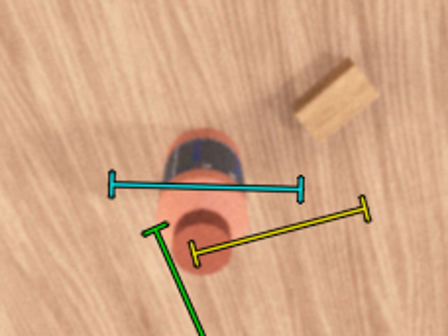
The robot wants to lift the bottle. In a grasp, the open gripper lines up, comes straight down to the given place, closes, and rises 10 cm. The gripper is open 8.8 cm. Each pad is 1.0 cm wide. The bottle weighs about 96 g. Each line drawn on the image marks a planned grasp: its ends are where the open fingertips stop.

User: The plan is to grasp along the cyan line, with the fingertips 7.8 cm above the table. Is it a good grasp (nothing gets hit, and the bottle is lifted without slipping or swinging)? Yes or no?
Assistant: No
